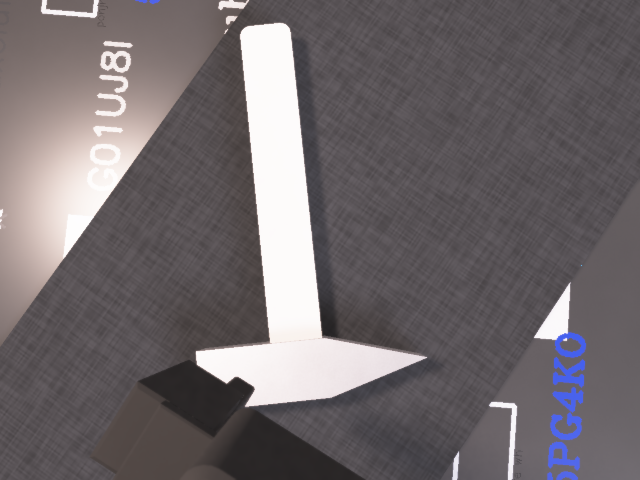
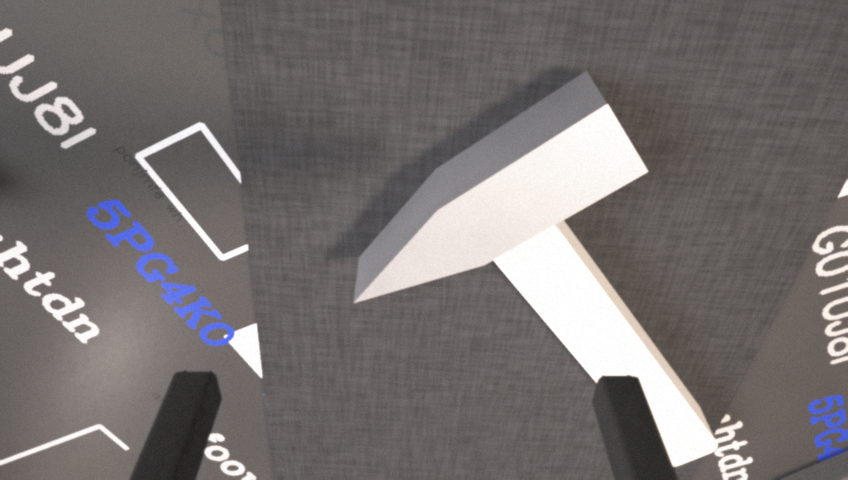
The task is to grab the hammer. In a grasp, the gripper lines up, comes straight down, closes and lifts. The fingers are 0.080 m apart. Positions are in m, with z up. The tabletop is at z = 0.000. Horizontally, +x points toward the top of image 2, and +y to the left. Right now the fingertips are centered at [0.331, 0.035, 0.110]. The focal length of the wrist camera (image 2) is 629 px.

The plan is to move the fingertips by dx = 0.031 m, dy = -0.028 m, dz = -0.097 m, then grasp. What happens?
A finger catches its edge, and pushes it aside.

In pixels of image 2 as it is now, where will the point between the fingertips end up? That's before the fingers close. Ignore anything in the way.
[497, 80]
